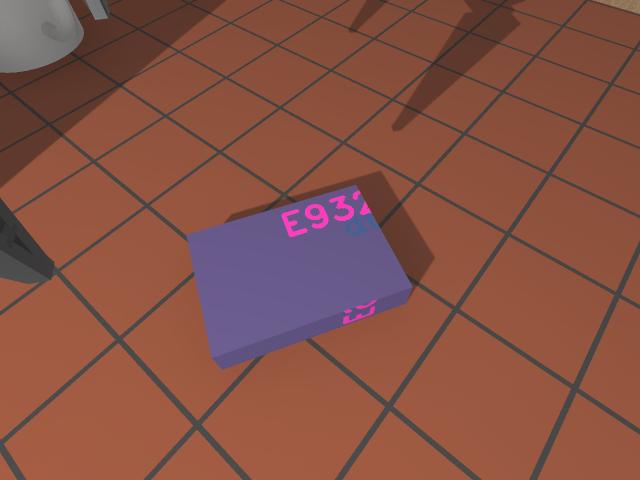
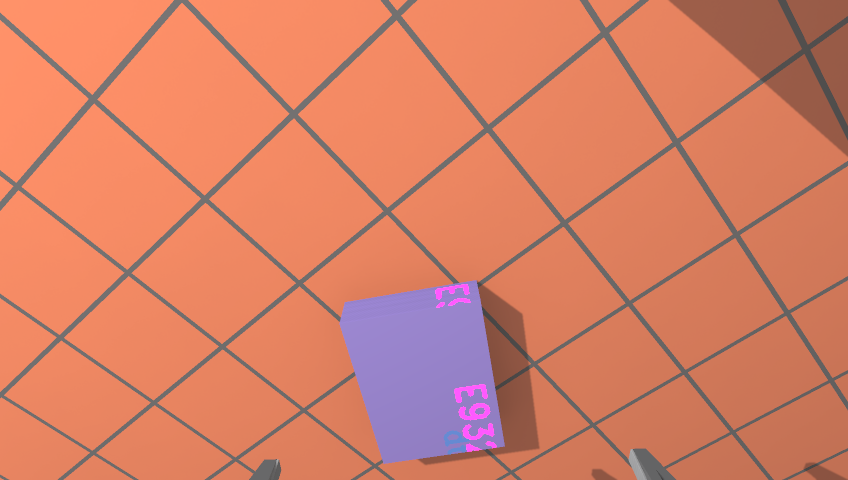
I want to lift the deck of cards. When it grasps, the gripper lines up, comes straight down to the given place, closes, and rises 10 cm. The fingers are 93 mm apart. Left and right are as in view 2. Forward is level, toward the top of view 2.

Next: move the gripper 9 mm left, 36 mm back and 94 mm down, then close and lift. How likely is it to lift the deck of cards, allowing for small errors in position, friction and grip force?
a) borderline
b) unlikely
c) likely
c
